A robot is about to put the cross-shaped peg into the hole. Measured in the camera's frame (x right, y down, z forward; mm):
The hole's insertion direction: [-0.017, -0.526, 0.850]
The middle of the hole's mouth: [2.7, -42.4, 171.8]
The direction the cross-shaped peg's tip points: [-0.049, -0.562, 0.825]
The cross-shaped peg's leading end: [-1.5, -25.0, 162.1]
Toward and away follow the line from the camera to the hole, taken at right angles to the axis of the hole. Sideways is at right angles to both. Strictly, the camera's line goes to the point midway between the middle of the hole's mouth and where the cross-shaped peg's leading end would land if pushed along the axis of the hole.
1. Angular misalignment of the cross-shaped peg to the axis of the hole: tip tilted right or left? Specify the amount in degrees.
left, 2°
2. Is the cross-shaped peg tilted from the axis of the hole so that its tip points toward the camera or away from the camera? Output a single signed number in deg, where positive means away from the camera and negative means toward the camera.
-3
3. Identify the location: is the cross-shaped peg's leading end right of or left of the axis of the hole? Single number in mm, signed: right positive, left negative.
-4.9
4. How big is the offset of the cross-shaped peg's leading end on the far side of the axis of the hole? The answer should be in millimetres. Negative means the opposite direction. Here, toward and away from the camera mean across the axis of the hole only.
9.4
